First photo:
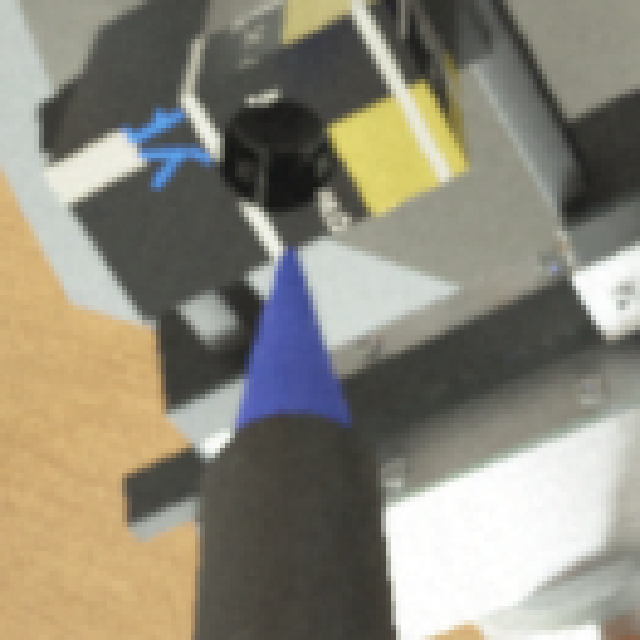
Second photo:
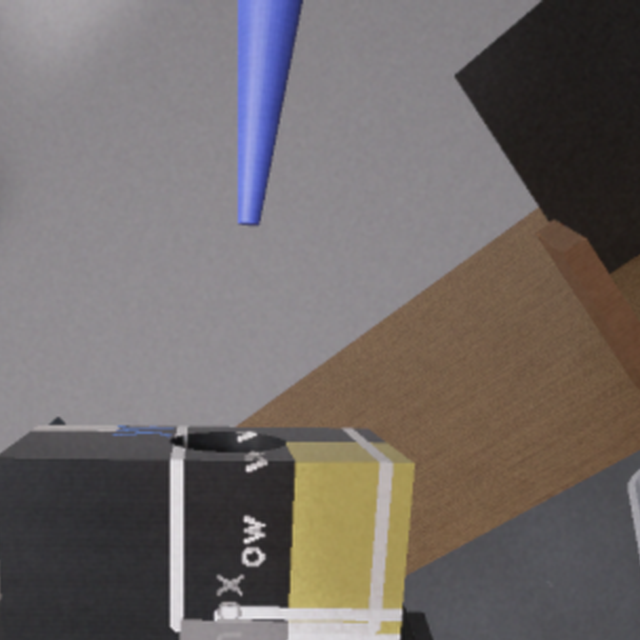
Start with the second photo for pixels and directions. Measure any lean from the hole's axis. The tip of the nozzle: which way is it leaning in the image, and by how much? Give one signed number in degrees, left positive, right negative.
4°
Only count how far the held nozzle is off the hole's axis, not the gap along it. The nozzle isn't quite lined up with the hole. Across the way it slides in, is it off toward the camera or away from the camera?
toward
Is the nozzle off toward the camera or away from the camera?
toward the camera
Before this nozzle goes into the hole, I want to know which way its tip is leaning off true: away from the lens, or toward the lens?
Toward the lens
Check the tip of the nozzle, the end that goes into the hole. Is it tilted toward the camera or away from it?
Toward the camera
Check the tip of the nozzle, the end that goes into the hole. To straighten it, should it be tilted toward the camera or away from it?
Away from it
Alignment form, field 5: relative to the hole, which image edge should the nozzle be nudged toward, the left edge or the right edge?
Left edge
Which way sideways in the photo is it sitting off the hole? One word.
right
